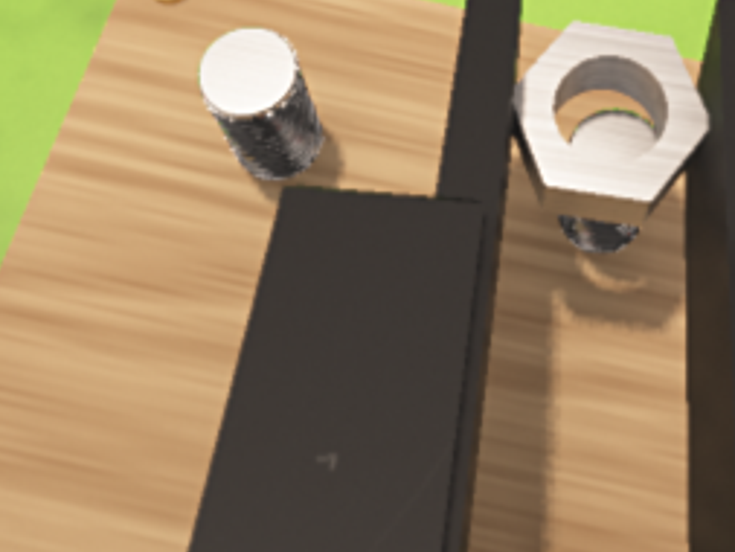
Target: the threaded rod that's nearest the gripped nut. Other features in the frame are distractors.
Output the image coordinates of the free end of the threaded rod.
(616, 152)
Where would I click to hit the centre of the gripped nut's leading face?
(603, 140)
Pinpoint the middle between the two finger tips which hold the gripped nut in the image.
(610, 54)
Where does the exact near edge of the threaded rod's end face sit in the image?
(605, 198)
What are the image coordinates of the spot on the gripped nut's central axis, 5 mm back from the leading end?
(607, 122)
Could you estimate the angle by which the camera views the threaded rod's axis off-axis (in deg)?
20
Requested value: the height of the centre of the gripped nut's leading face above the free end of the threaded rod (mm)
2.5
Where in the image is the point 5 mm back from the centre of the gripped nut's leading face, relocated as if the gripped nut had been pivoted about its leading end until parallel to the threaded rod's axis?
(607, 122)
